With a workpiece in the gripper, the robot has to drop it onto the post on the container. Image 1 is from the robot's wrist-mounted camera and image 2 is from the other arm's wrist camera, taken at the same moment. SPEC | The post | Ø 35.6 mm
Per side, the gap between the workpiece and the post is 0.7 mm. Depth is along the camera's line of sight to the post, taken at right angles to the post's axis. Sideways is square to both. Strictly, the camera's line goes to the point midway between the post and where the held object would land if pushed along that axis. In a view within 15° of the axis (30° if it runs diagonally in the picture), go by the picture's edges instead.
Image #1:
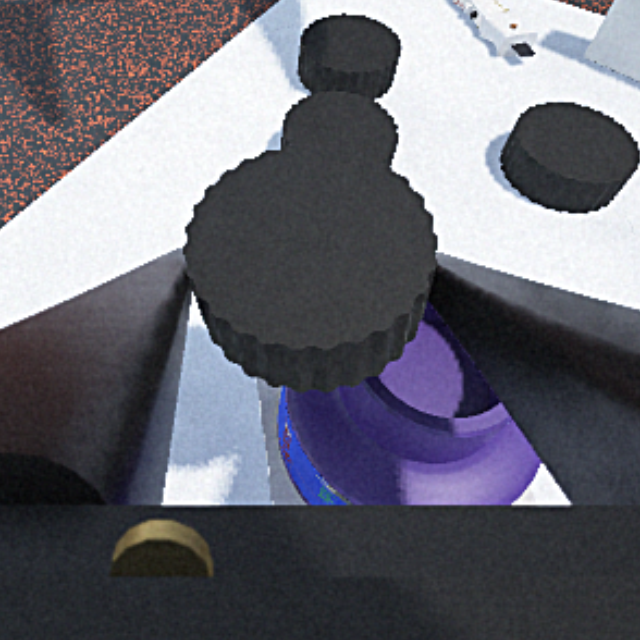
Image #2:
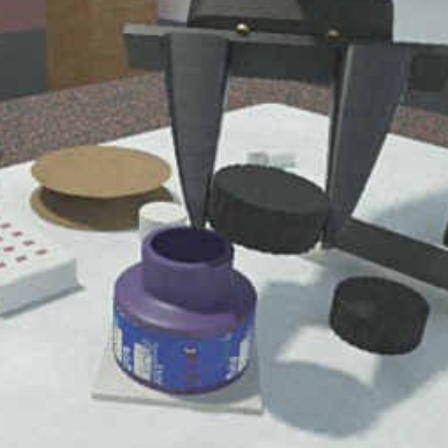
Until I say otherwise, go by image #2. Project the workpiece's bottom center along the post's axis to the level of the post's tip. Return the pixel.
(257, 259)
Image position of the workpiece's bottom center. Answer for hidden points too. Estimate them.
(261, 226)
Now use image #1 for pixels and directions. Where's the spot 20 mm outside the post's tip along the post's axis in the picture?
(471, 289)
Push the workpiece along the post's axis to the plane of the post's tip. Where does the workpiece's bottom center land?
(302, 320)
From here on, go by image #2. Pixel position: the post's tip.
(188, 244)
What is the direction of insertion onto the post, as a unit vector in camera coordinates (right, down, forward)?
[-0.03, 0.88, 0.46]
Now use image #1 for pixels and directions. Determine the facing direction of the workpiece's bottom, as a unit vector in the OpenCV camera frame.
[0.13, 0.61, 0.78]
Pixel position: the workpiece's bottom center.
(309, 285)
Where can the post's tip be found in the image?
(438, 343)
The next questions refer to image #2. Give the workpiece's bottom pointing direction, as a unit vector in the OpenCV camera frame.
[-0.16, 0.87, 0.48]
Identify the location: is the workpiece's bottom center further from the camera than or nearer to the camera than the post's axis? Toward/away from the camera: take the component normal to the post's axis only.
Nearer
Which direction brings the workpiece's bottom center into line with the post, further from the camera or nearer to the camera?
Further
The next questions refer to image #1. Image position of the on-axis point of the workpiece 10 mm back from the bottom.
(307, 254)
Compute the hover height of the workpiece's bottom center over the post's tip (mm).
13.4
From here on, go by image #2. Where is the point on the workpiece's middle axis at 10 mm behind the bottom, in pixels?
(268, 201)
